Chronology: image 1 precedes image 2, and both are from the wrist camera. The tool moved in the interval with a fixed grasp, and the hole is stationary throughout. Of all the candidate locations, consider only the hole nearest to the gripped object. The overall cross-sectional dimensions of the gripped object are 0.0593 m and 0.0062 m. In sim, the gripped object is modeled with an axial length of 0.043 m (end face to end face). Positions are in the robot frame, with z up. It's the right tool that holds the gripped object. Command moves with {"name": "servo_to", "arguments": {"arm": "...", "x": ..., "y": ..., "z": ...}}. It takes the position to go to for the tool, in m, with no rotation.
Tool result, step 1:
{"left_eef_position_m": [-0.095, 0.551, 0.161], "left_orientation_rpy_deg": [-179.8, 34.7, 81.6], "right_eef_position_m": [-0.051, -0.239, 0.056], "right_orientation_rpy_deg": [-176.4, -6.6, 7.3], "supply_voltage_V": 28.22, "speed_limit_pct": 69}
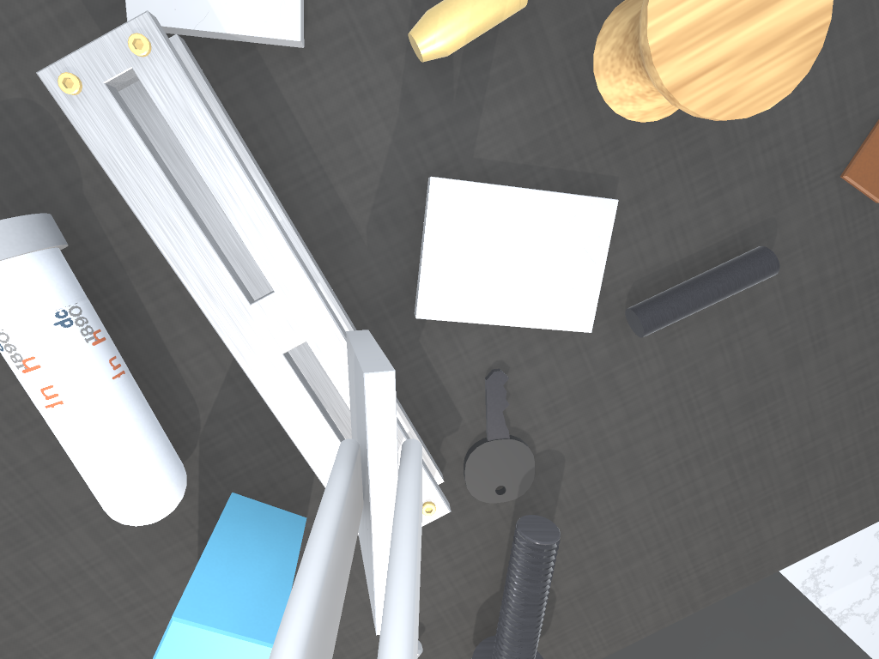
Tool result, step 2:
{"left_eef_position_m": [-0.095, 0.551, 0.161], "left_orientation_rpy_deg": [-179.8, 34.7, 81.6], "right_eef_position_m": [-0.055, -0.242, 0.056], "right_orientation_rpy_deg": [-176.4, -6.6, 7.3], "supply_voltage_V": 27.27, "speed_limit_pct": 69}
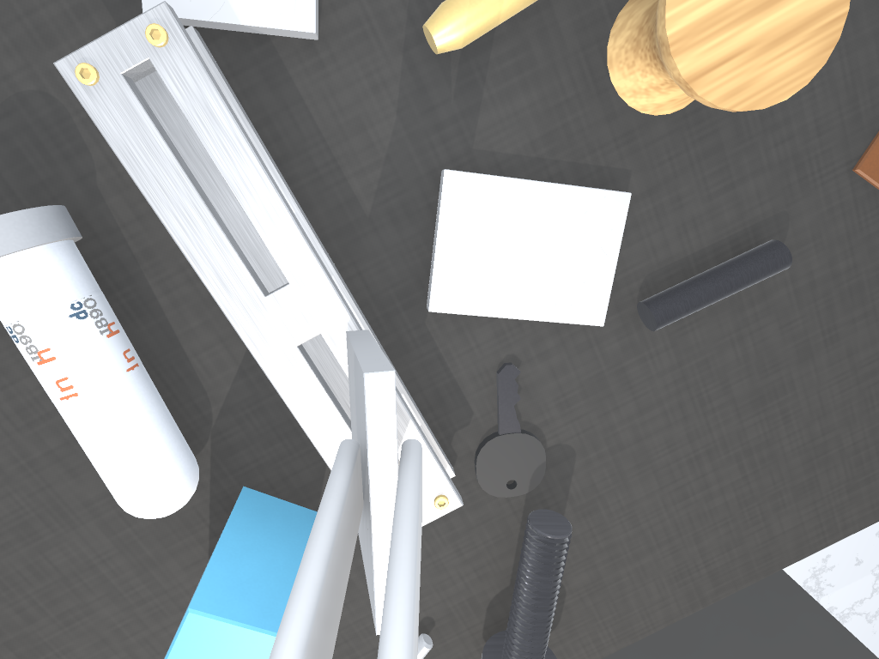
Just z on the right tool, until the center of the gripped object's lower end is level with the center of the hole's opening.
{"name": "servo_to", "arguments": {"arm": "right", "x": -0.055, "y": -0.242, "z": 0.053}}
